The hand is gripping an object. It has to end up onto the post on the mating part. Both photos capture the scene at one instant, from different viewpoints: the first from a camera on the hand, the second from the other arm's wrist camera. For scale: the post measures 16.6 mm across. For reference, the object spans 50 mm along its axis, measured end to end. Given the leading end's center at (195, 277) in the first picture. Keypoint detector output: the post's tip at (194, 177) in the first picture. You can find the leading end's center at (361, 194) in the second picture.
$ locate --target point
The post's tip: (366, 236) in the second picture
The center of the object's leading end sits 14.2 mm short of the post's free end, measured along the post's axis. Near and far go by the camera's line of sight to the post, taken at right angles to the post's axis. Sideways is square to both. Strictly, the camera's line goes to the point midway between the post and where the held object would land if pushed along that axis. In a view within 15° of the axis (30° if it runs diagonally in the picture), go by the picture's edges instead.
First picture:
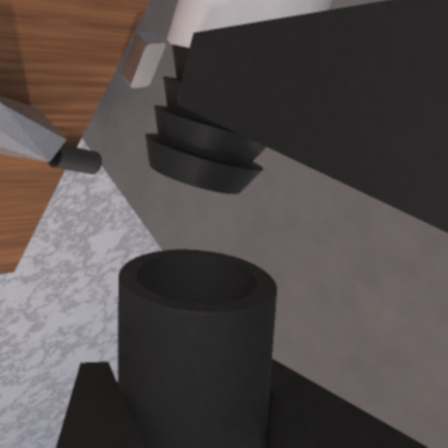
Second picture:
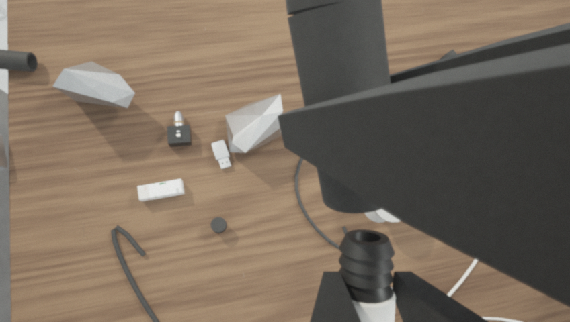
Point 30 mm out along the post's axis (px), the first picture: (133, 361)
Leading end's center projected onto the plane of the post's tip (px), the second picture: (359, 241)
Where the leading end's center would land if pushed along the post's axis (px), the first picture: (226, 186)
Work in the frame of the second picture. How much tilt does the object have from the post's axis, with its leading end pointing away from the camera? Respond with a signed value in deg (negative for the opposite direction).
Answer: 13
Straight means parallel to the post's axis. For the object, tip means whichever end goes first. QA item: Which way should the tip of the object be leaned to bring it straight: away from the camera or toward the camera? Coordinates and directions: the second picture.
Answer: The tip should be leaned 13° toward the camera.
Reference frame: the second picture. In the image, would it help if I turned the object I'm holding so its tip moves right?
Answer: No
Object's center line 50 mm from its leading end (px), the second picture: (333, 8)
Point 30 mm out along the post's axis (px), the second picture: (371, 138)
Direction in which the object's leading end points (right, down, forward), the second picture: [0.21, 0.92, 0.33]
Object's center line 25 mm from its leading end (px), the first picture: (189, 424)
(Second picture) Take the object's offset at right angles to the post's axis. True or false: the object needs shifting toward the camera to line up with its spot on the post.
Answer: False
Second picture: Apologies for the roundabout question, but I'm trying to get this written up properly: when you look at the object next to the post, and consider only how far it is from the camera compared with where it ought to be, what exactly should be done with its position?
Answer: Move it farther from the camera
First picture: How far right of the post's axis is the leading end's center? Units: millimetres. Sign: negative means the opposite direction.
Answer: 4
